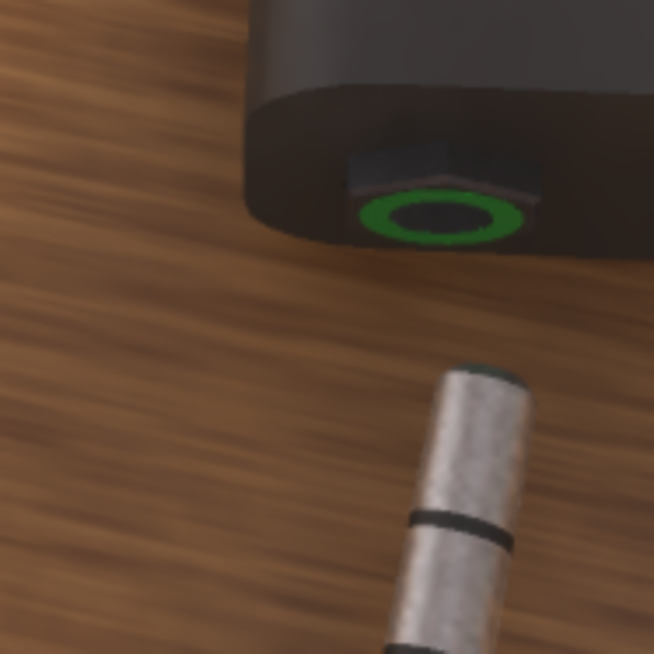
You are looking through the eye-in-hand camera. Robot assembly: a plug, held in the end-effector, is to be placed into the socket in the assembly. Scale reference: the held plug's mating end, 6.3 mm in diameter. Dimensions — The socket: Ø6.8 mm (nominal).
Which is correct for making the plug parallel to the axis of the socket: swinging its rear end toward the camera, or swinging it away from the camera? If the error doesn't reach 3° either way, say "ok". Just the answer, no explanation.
ok
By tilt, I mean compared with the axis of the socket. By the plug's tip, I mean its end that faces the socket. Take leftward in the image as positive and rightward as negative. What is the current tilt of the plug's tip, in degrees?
-11°
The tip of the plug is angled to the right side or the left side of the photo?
It is angled to the right side.
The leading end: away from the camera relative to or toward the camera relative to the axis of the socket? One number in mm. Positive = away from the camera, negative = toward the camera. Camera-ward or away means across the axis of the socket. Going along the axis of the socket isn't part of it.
-0.2
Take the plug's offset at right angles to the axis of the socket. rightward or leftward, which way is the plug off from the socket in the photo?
rightward
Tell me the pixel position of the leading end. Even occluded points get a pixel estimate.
(490, 376)
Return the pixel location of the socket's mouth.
(441, 217)
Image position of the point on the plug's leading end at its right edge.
(525, 384)
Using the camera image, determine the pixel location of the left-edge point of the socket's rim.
(388, 216)
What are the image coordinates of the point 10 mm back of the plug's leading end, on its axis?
(458, 544)
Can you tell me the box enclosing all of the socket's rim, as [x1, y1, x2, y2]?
[388, 200, 493, 234]
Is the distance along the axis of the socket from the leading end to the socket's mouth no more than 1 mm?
no
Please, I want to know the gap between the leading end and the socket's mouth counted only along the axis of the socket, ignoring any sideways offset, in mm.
9.8 mm
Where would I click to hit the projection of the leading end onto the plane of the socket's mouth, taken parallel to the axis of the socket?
(488, 217)
